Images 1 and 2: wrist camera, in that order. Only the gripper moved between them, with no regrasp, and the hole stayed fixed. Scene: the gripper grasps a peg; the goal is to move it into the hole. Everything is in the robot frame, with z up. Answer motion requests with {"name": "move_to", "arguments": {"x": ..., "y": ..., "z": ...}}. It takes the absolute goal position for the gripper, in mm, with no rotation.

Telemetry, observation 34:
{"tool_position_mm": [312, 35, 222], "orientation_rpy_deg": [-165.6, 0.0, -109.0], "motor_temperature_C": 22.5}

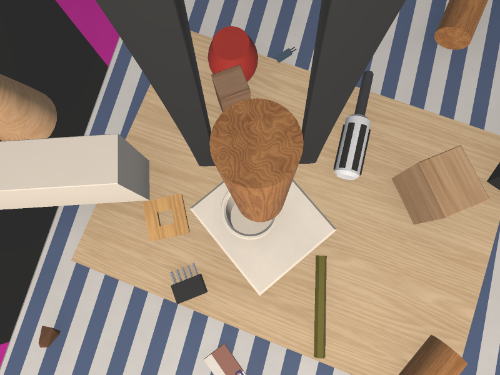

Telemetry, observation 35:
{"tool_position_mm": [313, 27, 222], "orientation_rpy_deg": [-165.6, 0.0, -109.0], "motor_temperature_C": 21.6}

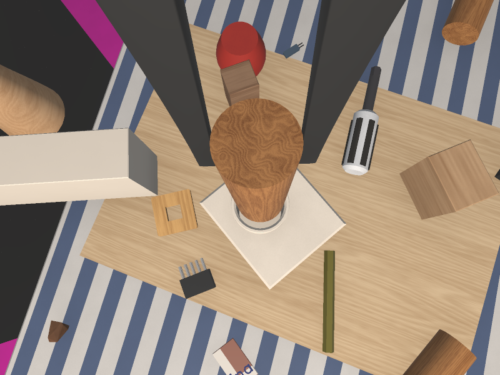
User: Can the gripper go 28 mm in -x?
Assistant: {"name": "move_to", "arguments": {"x": 285, "y": 27, "z": 222}}

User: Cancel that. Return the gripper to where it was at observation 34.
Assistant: {"name": "move_to", "arguments": {"x": 312, "y": 35, "z": 222}}

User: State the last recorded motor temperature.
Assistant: 21.6 C
